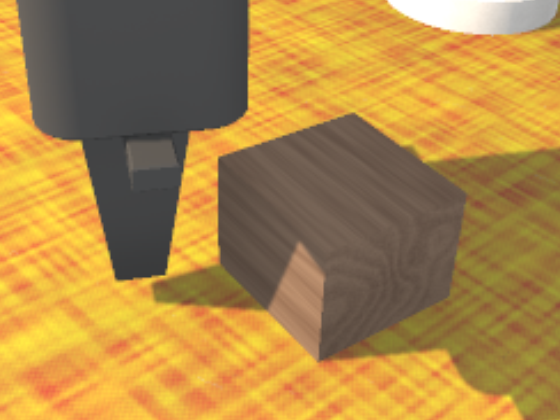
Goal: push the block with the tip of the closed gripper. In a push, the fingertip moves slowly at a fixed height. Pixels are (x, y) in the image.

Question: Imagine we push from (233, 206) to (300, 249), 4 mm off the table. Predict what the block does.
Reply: It slides along with almost no turn.
